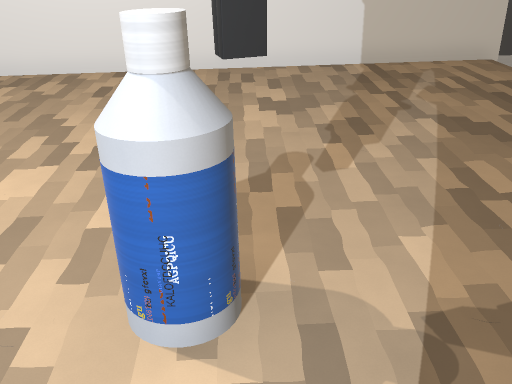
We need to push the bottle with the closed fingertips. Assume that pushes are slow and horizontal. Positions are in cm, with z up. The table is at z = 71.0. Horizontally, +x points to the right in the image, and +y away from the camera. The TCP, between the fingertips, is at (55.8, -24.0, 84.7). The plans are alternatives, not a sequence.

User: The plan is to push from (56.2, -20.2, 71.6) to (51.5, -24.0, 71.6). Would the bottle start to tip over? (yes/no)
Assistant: no

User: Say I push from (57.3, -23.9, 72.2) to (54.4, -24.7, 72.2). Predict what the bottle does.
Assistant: It slides along, and stays upright.
